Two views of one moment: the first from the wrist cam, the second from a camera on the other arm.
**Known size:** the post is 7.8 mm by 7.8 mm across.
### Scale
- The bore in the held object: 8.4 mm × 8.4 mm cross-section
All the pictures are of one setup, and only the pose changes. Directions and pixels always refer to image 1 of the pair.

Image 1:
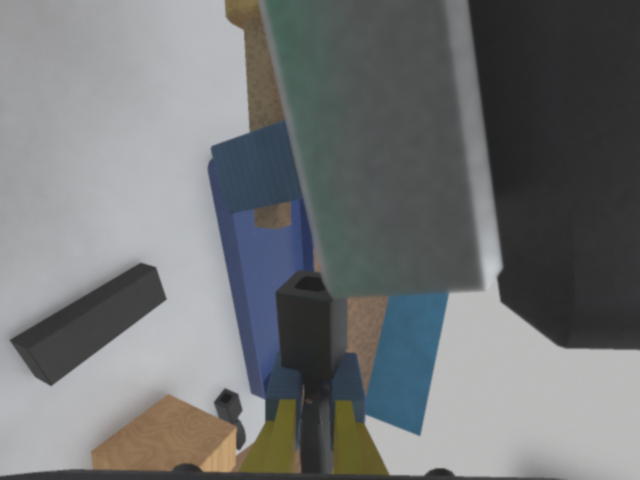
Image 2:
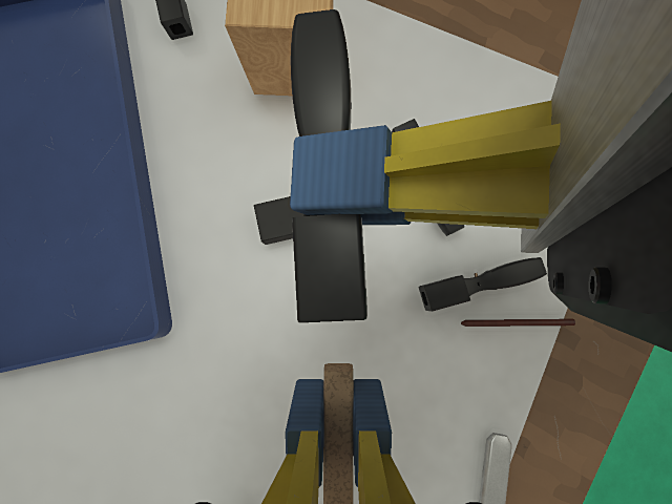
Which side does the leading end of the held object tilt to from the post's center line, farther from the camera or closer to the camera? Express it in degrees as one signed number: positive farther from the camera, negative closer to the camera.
-3
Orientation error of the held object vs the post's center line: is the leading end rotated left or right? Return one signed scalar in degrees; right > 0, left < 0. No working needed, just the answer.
-2
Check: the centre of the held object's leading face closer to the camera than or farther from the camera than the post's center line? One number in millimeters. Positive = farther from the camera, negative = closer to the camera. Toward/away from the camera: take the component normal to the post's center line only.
-5
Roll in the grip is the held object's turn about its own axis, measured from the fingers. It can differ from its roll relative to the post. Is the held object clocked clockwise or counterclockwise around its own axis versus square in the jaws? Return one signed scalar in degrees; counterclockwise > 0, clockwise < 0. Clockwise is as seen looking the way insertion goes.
+19

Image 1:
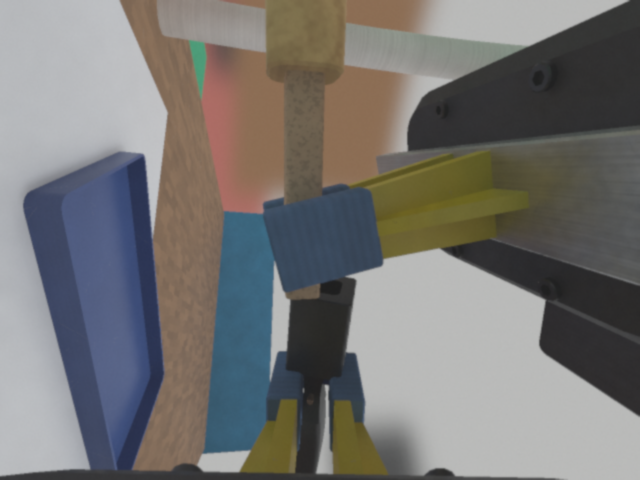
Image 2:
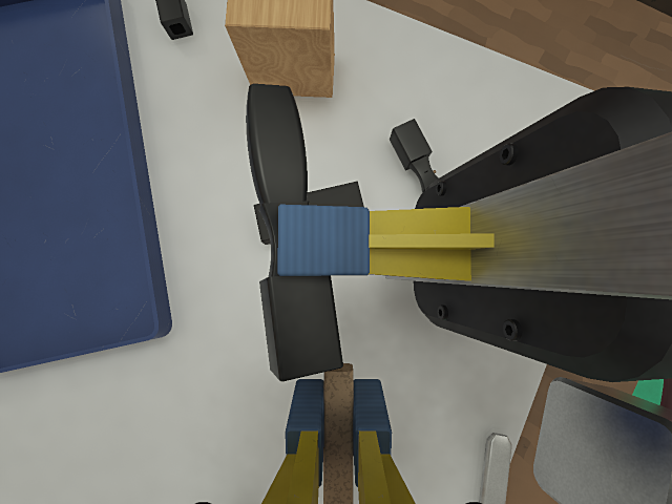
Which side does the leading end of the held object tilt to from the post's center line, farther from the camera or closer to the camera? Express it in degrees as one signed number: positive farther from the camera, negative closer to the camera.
-8
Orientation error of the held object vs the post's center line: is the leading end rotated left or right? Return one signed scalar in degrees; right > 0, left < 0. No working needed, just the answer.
+4
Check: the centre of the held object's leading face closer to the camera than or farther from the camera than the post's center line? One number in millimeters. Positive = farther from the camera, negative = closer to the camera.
+9
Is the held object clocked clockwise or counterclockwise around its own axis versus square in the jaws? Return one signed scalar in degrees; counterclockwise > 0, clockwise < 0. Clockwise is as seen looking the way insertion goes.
+10
